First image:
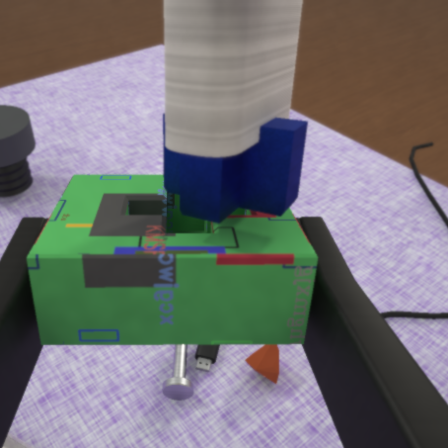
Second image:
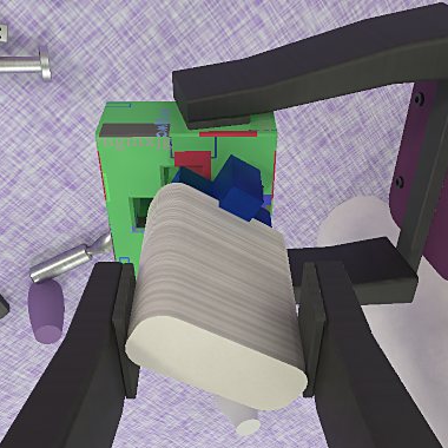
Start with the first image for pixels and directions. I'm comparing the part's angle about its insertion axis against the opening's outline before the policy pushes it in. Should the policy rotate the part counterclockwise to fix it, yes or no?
Yes.

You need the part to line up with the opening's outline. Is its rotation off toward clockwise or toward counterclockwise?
It's off toward clockwise.

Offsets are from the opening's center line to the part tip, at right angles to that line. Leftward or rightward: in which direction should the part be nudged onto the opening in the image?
Leftward

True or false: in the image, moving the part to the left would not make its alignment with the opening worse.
True

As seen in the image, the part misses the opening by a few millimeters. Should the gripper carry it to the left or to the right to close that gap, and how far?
To the left, 9.6 mm

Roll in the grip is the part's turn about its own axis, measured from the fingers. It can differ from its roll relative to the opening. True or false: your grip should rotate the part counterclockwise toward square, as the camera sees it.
True

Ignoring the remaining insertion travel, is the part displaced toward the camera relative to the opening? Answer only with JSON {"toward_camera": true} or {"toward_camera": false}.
{"toward_camera": true}

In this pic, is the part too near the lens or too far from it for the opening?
Too near

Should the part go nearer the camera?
No
